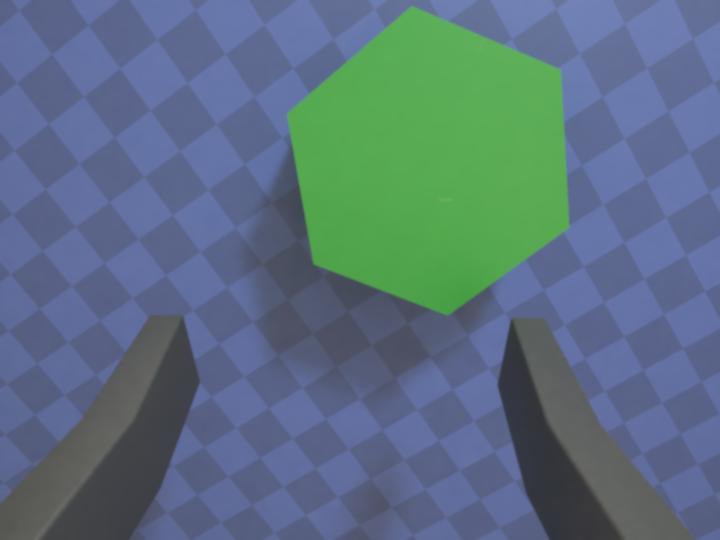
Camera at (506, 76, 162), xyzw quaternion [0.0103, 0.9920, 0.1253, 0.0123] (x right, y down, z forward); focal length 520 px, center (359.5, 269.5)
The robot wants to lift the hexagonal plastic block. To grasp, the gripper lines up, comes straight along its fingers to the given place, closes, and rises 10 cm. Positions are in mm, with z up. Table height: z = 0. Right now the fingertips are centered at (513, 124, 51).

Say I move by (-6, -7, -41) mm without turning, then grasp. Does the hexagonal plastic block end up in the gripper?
No

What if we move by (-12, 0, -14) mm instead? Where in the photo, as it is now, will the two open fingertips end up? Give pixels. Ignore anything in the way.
(255, 328) and (536, 330)
